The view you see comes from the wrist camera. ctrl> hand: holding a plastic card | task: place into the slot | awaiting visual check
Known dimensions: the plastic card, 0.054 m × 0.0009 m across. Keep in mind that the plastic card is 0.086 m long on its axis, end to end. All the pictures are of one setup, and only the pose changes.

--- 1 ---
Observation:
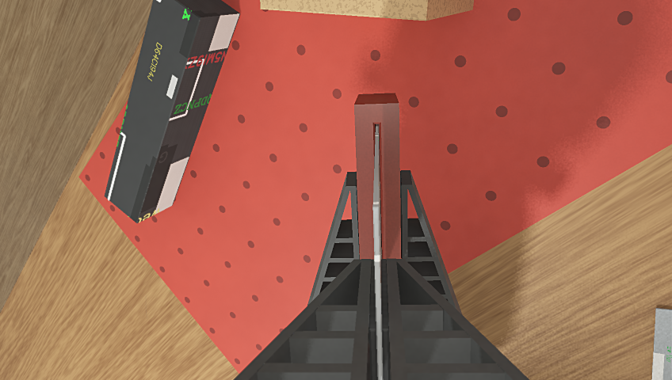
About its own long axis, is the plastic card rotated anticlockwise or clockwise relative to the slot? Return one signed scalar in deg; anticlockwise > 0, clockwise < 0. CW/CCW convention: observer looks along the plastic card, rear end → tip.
0
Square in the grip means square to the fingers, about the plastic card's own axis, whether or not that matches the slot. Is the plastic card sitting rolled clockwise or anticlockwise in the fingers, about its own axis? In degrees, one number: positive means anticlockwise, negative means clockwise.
0
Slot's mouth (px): (379, 203)
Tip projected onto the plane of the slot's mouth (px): (379, 203)
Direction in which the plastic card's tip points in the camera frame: [0.06, -0.27, 0.96]
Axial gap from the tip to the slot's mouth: 3 mm

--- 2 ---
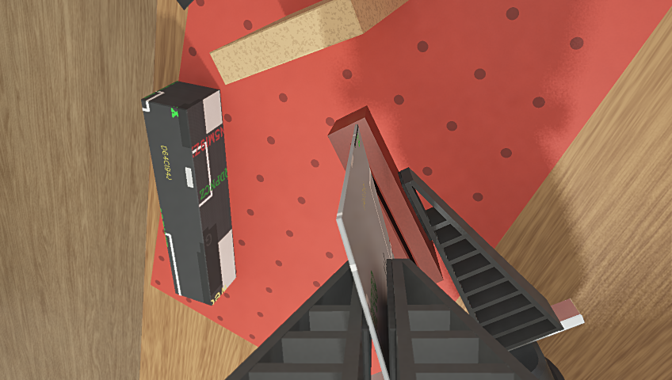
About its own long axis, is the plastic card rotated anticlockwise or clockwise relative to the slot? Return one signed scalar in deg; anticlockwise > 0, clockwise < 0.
-11
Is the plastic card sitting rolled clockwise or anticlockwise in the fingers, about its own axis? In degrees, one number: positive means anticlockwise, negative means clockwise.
13
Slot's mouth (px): (387, 210)
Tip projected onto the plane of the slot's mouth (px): (377, 191)
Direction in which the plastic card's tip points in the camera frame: [0.05, -0.30, 0.95]
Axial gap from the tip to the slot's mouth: 12 mm

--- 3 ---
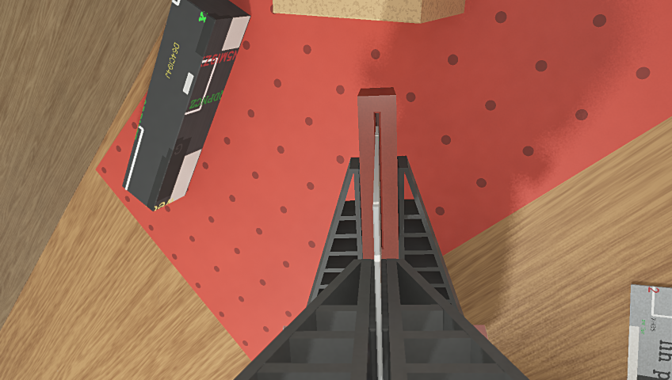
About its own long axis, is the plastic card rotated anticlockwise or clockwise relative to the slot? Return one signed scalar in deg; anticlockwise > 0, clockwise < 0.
0
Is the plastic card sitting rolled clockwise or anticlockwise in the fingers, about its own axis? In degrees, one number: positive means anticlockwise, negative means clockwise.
0
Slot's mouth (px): (378, 183)
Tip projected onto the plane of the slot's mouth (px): (378, 183)
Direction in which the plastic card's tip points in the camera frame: [0.06, -0.27, 0.96]
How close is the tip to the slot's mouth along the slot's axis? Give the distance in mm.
Can't tell exactly from nearly end-on: probably 14 to 35 mm. A look from the side would settle it.
